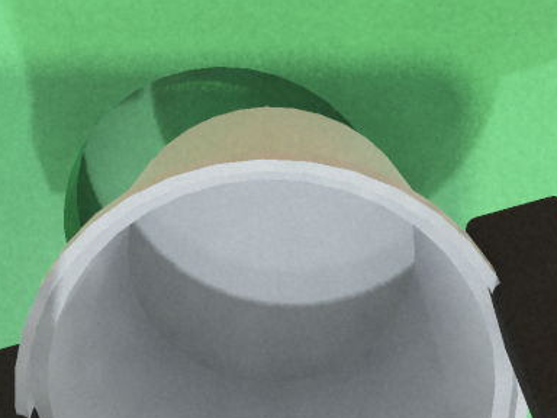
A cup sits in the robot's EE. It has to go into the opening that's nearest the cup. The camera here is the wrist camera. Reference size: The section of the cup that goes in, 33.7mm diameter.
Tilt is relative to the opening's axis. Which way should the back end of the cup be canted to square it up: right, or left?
It should be canted left.
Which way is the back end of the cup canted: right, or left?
It's canted right.
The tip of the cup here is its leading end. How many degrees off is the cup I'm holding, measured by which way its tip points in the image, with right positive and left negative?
-2°
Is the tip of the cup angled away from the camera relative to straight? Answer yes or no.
no
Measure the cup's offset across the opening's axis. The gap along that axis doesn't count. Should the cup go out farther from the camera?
Yes
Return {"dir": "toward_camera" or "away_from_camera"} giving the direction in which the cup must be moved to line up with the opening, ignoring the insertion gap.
{"dir": "away_from_camera"}
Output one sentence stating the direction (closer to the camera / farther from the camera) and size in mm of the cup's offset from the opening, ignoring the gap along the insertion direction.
The cup is 1.8 mm closer to the camera.
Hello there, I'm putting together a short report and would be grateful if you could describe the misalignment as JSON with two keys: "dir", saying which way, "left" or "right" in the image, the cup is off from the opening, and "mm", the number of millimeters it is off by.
{"dir": "right", "mm": 5.6}
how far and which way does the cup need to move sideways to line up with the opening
5.6 mm left
